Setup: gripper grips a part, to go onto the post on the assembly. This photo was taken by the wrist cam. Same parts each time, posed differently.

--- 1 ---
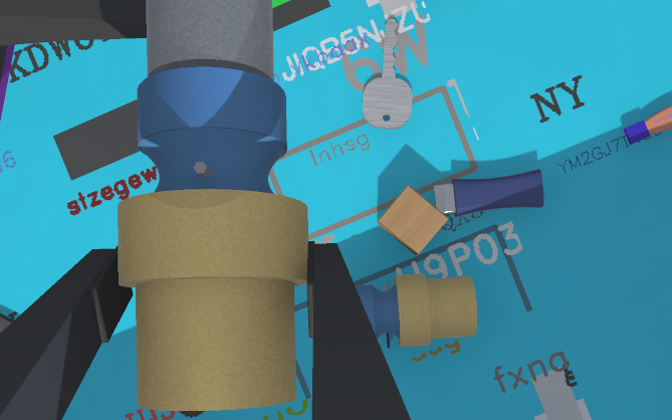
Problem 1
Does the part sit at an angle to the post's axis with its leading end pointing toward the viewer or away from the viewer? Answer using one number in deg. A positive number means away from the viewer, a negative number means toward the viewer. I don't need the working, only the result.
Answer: 0
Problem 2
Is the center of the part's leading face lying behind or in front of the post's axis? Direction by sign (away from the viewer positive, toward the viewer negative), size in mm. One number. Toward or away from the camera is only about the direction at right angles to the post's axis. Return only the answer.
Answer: -0.1
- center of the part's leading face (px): [213, 95]

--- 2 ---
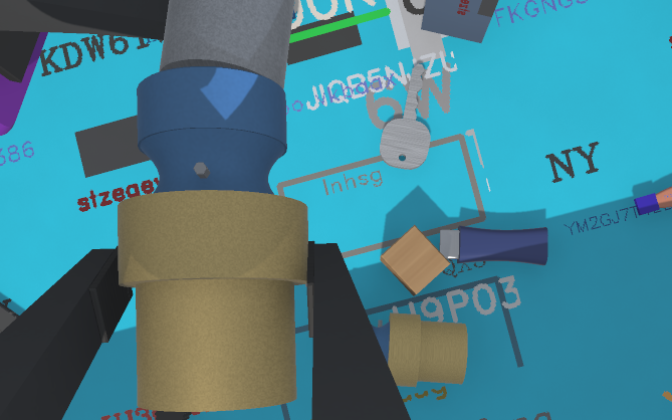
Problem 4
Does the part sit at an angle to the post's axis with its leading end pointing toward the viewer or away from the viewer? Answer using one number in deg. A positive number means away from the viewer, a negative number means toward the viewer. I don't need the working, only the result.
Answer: -2
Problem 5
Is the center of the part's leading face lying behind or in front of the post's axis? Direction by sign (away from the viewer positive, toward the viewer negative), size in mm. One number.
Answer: -1.8
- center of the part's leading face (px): [212, 94]

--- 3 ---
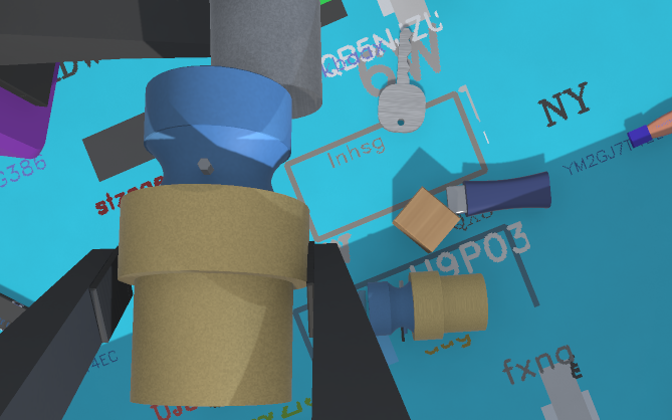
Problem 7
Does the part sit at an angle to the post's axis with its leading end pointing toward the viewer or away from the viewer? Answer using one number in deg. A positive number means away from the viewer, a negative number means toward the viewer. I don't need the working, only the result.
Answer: 3
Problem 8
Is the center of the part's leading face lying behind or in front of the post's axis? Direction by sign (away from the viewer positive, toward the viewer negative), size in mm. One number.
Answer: -13.8
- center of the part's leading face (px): [220, 97]

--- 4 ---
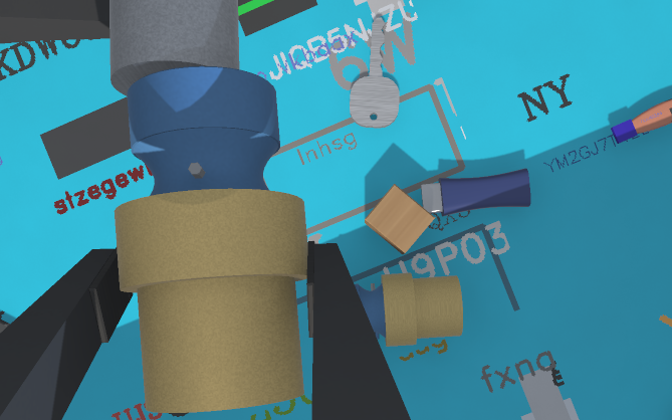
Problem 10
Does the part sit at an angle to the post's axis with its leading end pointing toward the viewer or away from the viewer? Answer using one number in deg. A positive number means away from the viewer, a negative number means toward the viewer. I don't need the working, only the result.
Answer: 1
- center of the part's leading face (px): [203, 95]

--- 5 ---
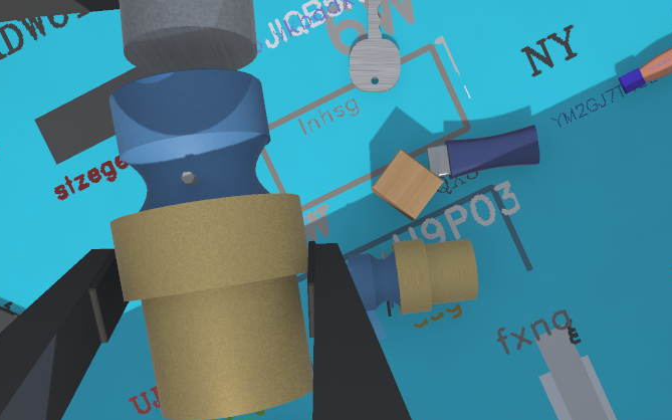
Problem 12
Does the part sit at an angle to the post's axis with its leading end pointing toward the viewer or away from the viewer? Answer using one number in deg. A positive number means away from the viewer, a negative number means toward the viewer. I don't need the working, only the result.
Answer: -2
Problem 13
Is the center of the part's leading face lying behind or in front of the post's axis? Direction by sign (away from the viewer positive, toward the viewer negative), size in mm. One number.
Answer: 2.5
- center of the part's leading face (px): [187, 93]

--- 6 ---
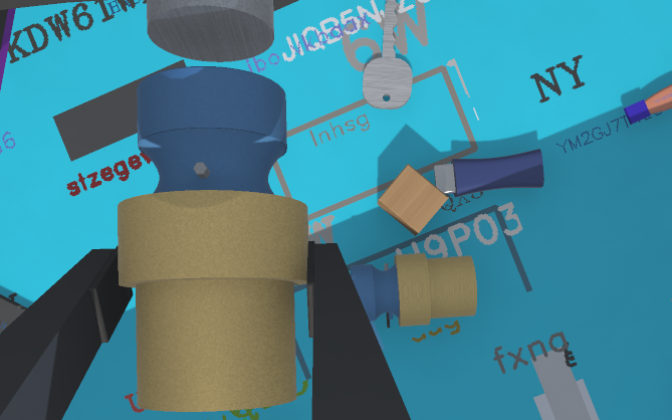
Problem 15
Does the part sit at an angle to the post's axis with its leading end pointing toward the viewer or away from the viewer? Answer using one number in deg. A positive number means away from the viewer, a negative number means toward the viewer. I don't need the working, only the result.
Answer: 0
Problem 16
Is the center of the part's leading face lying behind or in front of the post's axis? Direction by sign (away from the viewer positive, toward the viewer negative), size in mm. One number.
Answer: 0.0
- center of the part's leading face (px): [212, 94]

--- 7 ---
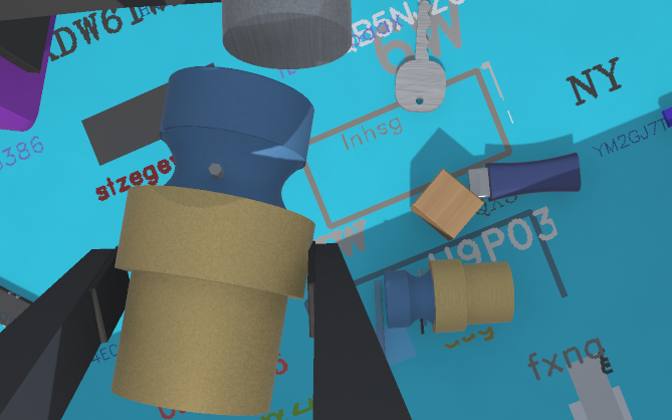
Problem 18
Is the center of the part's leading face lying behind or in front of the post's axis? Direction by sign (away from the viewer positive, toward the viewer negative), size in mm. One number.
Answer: 5.1
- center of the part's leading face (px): [242, 97]

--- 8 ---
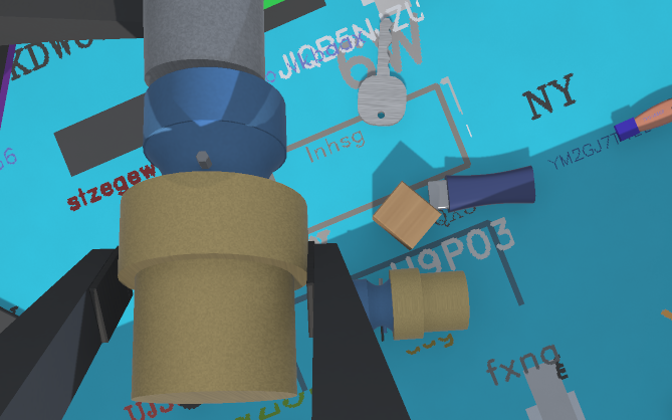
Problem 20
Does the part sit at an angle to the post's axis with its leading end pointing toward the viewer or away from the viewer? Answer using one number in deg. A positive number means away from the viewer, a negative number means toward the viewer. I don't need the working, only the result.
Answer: 11
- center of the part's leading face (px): [216, 106]
